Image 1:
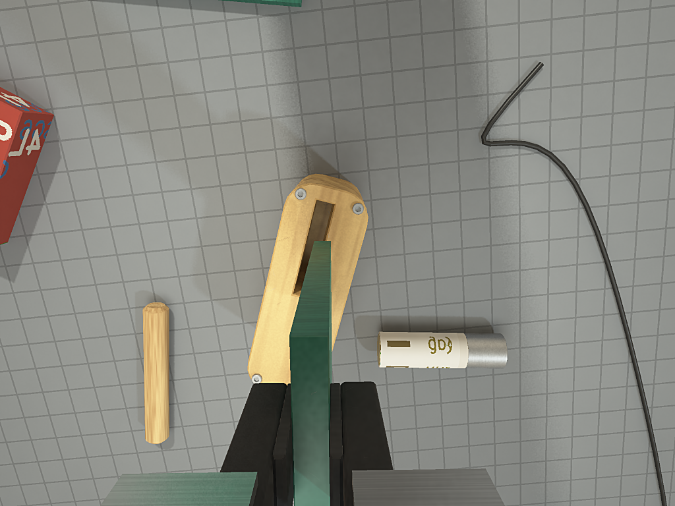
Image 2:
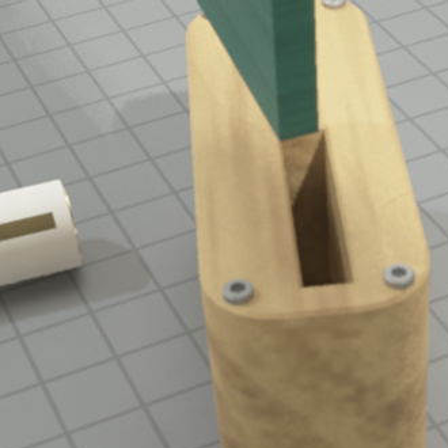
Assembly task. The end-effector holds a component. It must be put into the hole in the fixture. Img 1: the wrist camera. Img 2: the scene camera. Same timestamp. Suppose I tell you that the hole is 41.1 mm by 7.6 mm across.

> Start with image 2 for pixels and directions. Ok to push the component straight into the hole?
Not yet. Tilt the component's tail end 4° away from the camera, pivoting on its tip. Roll it 15° clockwise, as seen from its tail end. Shift the component 7.9 mm right and 9.7 mm toward the camera. Then slide it straight in.
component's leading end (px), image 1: (323, 293)
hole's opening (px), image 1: (313, 250)
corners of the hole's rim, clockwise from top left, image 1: (316, 199), (334, 204), (310, 298), (292, 294)
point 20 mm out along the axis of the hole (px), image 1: (310, 264)
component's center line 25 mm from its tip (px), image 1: (321, 314)
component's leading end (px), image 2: (254, 63)
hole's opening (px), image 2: (314, 199)
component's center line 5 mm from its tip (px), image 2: (252, 36)
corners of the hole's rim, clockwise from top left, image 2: (279, 130), (324, 126), (354, 280), (302, 285)
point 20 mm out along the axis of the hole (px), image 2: (308, 89)
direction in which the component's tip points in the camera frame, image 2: [0.03, 0.70, 0.72]
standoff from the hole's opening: 19.2 mm
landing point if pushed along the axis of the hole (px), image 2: (262, 167)
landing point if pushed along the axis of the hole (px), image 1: (324, 277)
